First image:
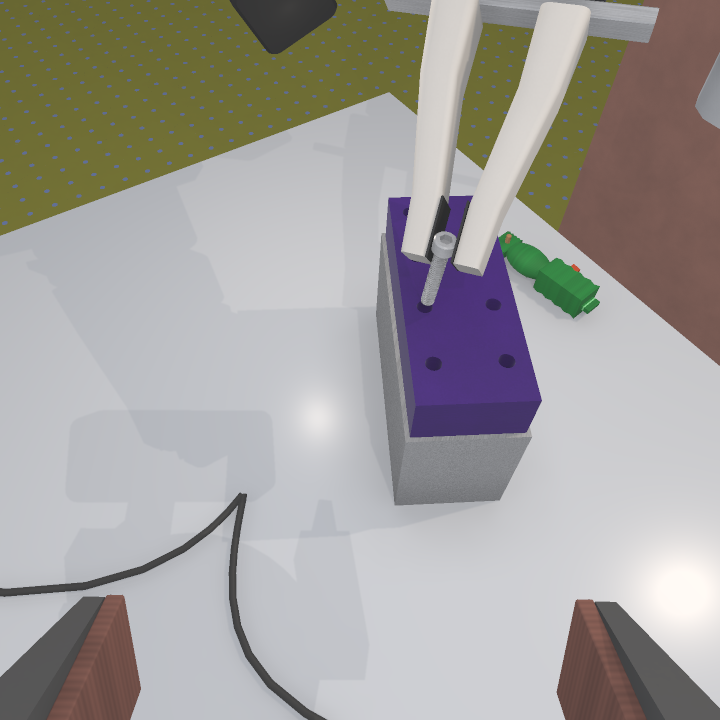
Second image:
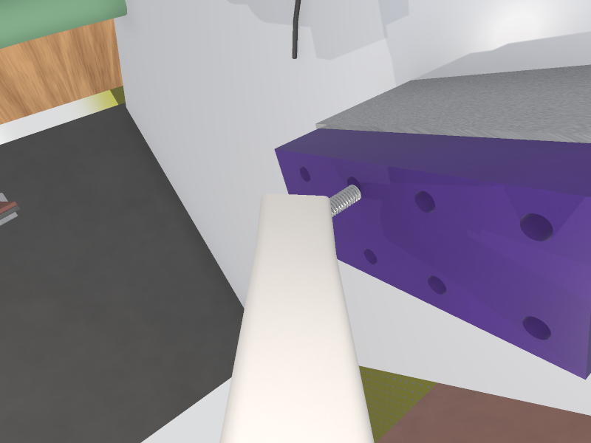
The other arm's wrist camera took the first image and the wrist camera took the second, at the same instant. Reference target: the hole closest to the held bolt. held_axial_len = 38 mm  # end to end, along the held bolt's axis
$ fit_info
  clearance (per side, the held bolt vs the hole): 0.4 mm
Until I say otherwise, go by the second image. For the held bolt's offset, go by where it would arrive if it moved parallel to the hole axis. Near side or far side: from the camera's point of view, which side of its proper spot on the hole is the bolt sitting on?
Near side

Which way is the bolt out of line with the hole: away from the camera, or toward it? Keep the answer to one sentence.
It is out of line toward the camera.

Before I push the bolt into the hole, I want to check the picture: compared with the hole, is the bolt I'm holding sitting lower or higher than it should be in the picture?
lower

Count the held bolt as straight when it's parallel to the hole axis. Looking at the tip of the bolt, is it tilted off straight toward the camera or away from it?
Toward

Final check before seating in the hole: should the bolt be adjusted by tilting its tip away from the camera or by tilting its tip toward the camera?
It should be adjusted by tilting its tip 5° away from the camera.
